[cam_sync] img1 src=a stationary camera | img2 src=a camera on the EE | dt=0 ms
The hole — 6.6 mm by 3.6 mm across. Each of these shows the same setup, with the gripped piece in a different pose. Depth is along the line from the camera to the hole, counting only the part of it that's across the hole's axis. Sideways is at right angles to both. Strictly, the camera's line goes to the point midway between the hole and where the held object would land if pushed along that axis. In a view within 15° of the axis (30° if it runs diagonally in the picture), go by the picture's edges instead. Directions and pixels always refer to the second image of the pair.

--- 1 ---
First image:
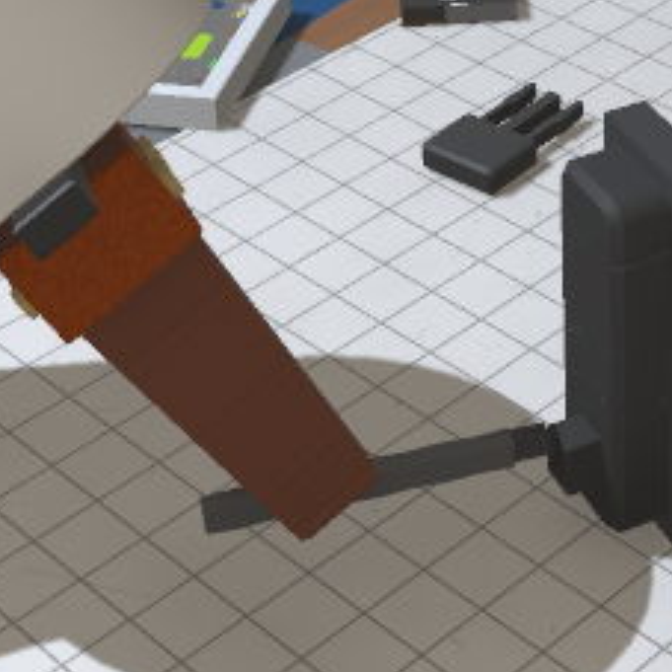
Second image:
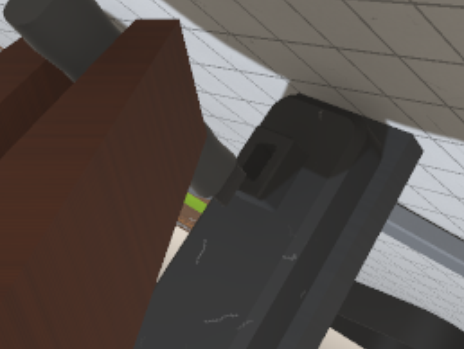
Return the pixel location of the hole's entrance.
[257, 159]
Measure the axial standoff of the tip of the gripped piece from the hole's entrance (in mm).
2 mm

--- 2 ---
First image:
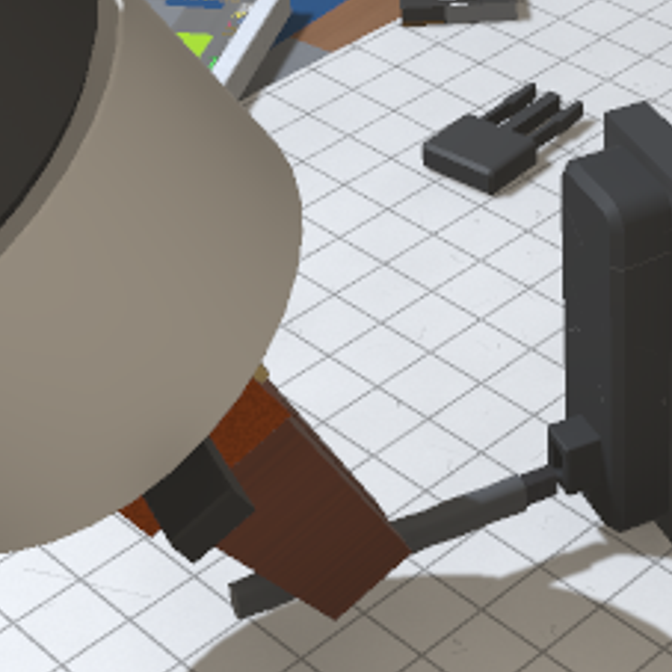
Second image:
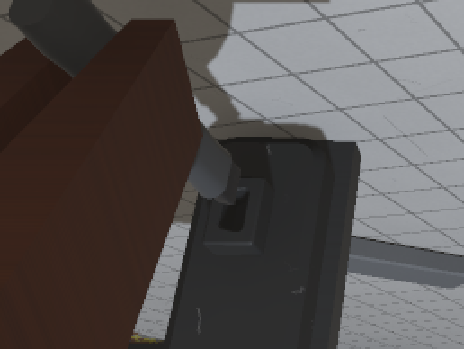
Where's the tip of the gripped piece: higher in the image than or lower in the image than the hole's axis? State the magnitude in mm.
higher, 3 mm
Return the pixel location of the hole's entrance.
[233, 209]
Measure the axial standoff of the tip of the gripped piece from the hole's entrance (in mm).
1 mm

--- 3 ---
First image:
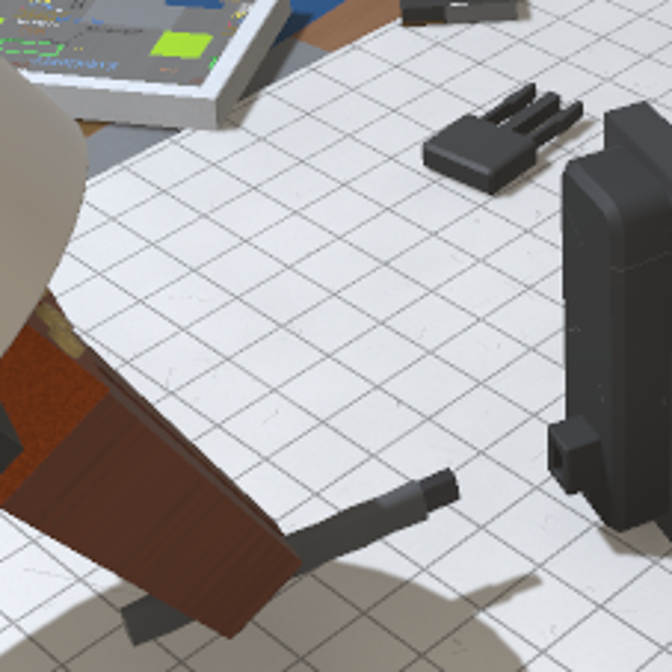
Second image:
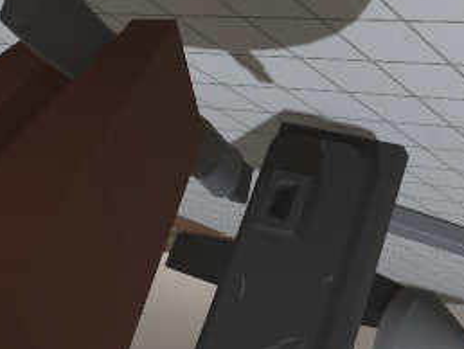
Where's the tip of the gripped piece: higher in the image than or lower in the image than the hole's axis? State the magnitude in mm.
lower, 3 mm
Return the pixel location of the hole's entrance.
[282, 199]
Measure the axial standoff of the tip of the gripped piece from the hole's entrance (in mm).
19 mm

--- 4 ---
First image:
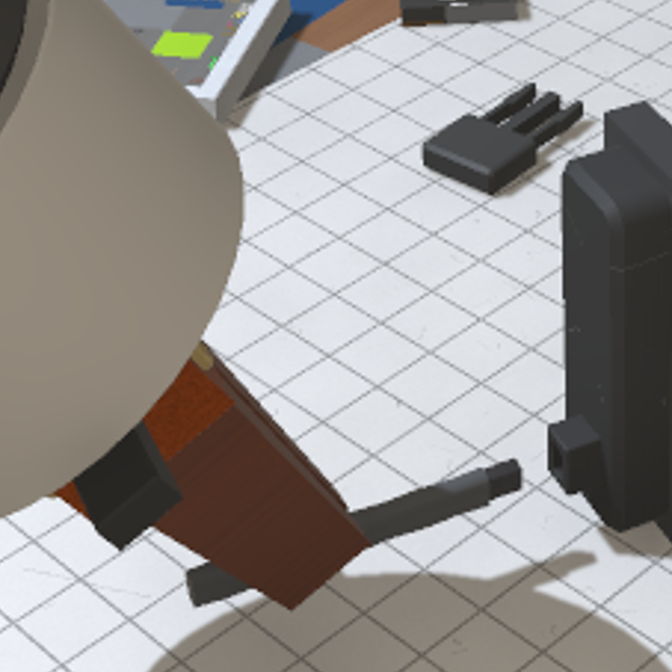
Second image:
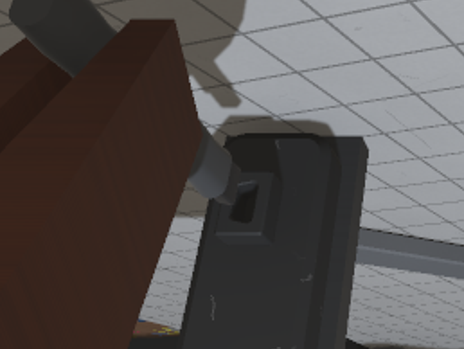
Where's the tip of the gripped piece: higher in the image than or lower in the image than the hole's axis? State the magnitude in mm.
0 mm
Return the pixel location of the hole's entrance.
[243, 201]
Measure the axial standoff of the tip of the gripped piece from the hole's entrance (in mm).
7 mm
